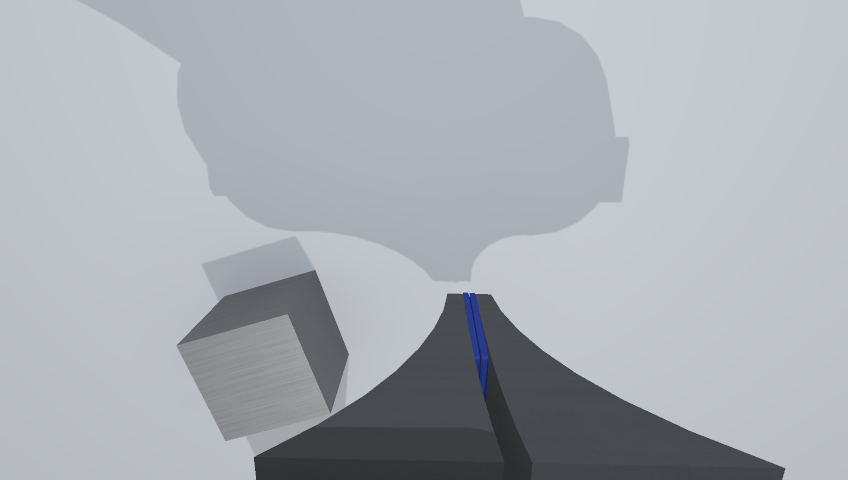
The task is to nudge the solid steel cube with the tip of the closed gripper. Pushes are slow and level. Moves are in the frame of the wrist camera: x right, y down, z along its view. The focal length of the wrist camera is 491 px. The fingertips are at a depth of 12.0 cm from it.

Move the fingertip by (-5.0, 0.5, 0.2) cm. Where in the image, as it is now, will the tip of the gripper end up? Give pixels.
(266, 334)

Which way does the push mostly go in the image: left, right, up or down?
left

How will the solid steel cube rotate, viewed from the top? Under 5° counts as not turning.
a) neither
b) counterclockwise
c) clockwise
b

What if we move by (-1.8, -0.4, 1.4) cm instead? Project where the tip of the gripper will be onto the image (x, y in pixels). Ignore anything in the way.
(397, 293)

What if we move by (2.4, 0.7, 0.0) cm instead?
(567, 343)

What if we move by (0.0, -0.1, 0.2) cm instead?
(467, 309)

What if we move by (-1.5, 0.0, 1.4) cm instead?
(407, 307)

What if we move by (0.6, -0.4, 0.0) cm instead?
(490, 298)
